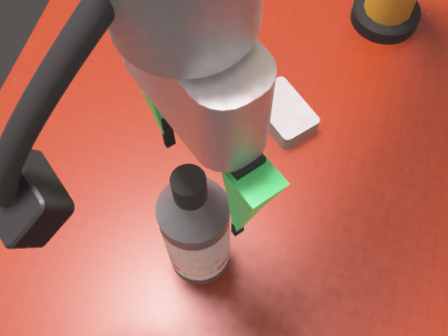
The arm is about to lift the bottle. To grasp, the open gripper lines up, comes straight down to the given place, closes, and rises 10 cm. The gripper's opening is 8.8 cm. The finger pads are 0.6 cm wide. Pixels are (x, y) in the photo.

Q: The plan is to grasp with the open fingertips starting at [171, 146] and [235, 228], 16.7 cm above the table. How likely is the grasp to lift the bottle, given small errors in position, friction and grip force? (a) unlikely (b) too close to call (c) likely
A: b
